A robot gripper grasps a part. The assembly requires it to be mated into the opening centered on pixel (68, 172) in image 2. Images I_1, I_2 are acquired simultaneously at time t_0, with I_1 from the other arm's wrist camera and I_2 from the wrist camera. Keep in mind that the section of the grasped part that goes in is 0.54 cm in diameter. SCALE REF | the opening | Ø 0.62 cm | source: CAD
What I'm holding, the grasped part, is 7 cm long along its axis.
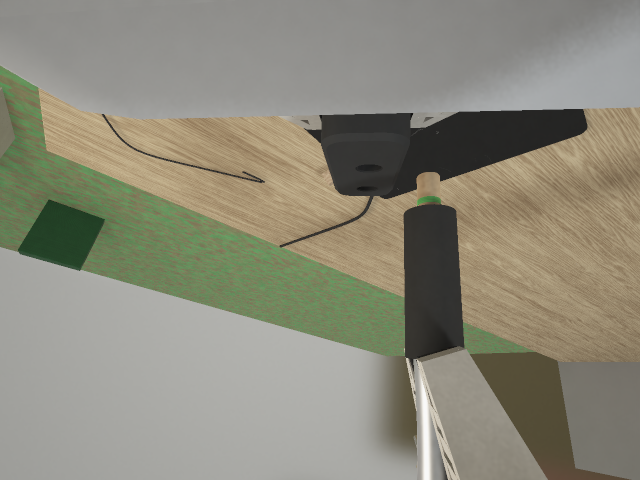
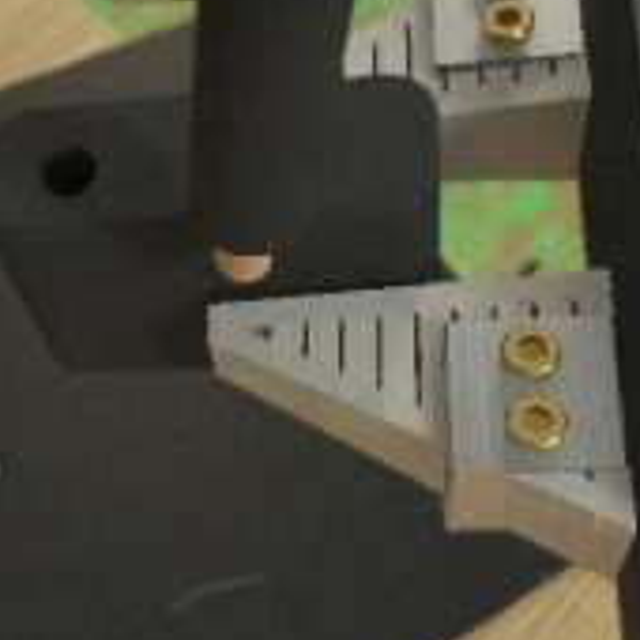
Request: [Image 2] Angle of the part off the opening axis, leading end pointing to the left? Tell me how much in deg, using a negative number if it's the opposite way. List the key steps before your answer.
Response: Leading end at (243, 260)
30 mm back along its center line: (268, 51)
If it were straight, that would be at (192, 53)
The difference has a component of 73.1 px to the right
At about 12.8 px/mm, that's 73.1 / 12.8 = 5.7 mm
Its rear end leans asin(5.7 / 30) = 11° that way, so its leading end points to the left
=> 11
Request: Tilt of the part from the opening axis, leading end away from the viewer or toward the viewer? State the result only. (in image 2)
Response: Away
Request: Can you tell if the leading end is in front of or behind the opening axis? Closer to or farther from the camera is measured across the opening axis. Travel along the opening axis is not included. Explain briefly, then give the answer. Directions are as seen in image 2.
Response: Image 2: leading end at (243, 260), opening at (68, 172)
Image 1: leading end at (428, 176), opening at (367, 188)
Let g be the gap along the axis, d the offset away from image 2's camera, and s the offset to the right in image 2
s ≈ 14.3 mm
In image 2 it looks -14.9 mm out along the axis: 0.65 g + 0.76 d - 0.06 s = -14.9
In image 1 it looks -3.0 mm out along the axis: 0.97 g + 0.08 d - 0.23 s = -3.0
Solving: g = 2.0 mm, d = -20.2 mm
=> In front
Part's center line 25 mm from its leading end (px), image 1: (431, 278)
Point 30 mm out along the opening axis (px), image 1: (365, 286)
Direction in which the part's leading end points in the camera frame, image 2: [0.03, 0.41, 0.91]
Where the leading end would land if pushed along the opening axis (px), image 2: (245, 270)
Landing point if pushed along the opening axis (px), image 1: (428, 169)
